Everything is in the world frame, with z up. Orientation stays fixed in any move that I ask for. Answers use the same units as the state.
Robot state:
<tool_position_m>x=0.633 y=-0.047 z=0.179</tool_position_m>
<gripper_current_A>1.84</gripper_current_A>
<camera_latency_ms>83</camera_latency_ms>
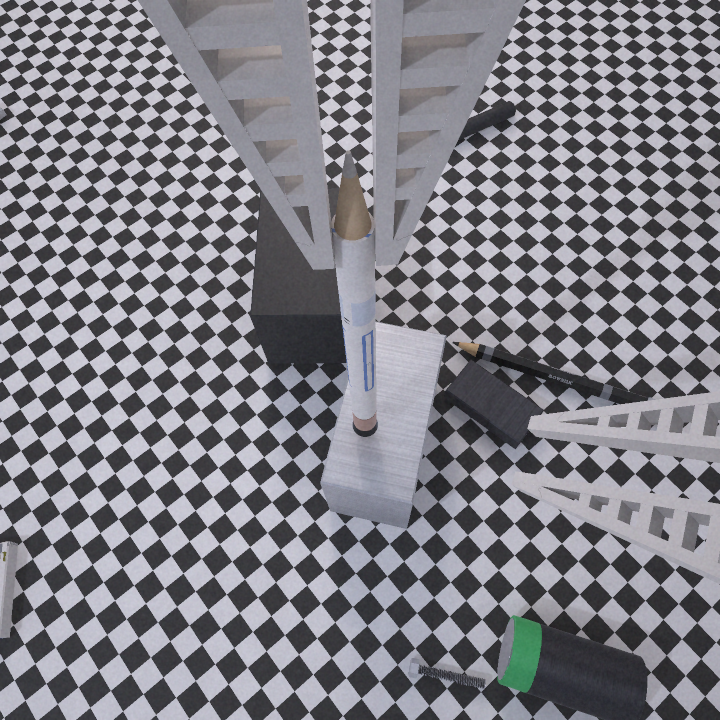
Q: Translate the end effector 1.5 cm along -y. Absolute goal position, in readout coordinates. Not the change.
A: x=0.633 y=-0.062 z=0.179
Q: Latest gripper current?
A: 1.84 A
